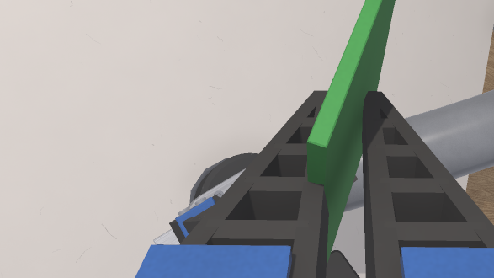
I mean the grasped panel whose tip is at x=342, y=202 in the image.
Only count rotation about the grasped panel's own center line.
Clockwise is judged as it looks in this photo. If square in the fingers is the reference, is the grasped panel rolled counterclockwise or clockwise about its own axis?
clockwise
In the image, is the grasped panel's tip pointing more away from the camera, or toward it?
away
